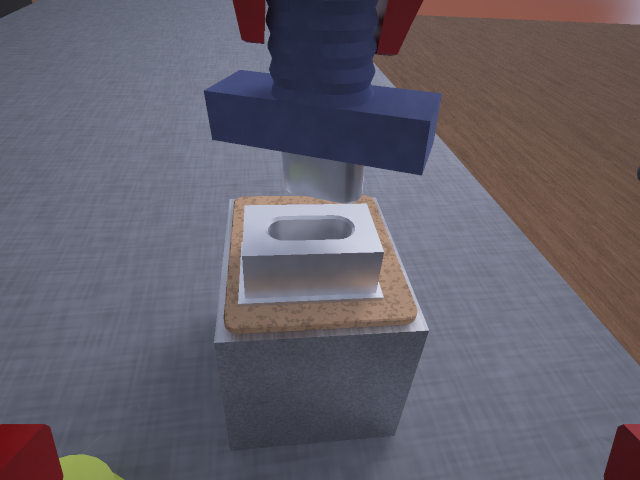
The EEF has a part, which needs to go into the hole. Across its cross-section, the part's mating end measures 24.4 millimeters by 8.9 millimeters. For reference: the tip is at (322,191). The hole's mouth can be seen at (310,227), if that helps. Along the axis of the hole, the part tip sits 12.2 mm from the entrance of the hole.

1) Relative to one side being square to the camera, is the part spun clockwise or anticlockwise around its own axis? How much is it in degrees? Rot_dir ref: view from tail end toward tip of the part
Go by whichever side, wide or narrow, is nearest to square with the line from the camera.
20° clockwise
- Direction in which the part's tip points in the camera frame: [0.00, 0.80, 0.61]
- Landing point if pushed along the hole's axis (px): (320,224)
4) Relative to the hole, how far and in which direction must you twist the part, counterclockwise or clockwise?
Twist it 27° counterclockwise.
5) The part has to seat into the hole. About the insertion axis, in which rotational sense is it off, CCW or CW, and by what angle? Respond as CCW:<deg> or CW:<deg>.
CW:27
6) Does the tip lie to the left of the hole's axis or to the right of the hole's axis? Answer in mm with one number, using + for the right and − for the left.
2.9
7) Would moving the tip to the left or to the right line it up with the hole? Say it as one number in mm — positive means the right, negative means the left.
-2.9
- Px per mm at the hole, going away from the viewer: 1.9
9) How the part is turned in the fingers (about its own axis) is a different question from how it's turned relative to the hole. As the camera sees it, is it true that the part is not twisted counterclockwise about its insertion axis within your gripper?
Yes
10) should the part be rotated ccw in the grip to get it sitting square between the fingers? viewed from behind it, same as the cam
yes
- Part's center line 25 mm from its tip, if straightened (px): (328,110)
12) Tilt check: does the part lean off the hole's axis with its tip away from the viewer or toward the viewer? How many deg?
0°
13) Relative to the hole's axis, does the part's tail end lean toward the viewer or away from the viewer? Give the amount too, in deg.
0°
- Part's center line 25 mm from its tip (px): (322,110)
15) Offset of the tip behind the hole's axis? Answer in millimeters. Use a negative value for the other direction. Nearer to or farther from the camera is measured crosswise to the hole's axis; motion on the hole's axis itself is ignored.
2.0
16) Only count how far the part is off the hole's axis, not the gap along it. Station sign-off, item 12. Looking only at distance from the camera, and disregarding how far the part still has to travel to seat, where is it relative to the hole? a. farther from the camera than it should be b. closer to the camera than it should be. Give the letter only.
a
